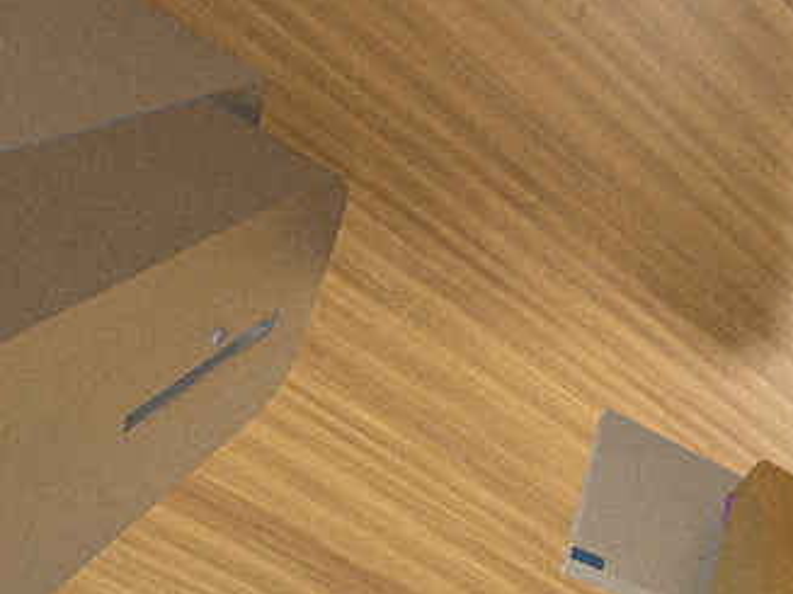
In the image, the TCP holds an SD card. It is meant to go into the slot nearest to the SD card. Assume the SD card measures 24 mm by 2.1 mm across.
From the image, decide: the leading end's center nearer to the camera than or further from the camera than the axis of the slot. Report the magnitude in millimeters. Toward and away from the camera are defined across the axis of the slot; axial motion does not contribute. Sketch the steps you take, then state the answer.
Leading end at (585, 479), slot at (209, 368)
Gap along the axis ≈ 39.2 mm
Pushed straight in, it lands at (168, 264)
Its miss has a component of 91.0 px nearer to the camera
Scale that way ≈ 4.34 px/mm
Offset = 91.0 / 4.34 = 21.0 mm
Answer: Nearer, 21.0 mm
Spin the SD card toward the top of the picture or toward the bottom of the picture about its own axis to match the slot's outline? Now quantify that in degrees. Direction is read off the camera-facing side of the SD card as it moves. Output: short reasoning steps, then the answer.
Across its leading end, its midline runs from (580, 486) to (590, 473)
Matched to the slot, that would run from (580, 486) to (590, 473)
So it's rolled about 0°
Answer: 0°
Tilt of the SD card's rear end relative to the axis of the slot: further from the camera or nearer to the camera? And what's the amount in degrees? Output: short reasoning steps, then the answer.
If it were straight, the SD card would be seen about 95° from end-on
It's seen about 100° from end-on
Its rear end leans 100 - 95 = 5° further from the camera, so its leading end points nearer to the camera
Answer: Further, 5°
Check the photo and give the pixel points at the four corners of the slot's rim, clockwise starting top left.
(128, 417), (277, 312), (271, 330), (124, 438)
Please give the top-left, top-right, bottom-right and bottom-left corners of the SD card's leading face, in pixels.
(606, 407), (570, 557), (559, 572), (597, 420)
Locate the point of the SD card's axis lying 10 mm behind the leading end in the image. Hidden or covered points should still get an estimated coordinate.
(672, 520)
